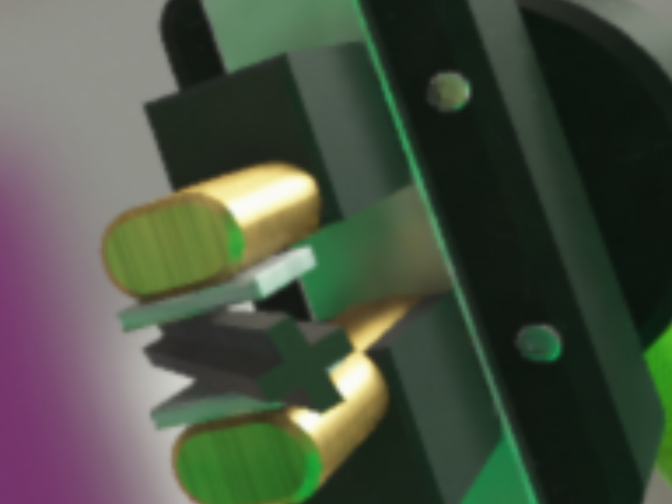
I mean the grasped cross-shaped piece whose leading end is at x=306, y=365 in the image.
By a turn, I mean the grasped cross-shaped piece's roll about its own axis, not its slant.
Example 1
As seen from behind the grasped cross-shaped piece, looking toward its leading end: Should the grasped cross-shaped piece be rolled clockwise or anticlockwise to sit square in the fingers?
anticlockwise

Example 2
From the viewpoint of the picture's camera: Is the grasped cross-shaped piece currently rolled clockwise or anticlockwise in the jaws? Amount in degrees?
14° anticlockwise
